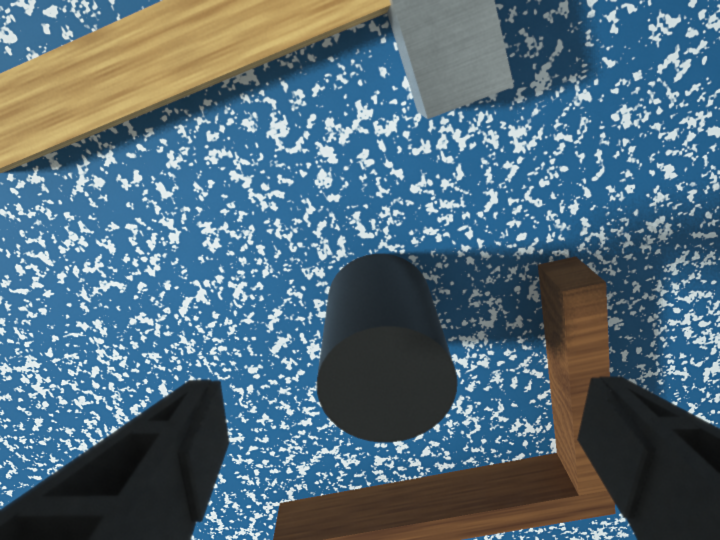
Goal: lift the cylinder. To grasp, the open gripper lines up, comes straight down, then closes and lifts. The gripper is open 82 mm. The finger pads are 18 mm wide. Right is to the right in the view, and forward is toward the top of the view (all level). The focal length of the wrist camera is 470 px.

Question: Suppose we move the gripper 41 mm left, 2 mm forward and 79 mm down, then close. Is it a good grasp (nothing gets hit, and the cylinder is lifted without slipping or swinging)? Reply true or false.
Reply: false

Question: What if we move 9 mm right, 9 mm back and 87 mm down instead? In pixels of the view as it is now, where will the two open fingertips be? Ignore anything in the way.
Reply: [305, 287] and [506, 285]

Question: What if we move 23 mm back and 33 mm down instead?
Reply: [261, 402] and [523, 399]
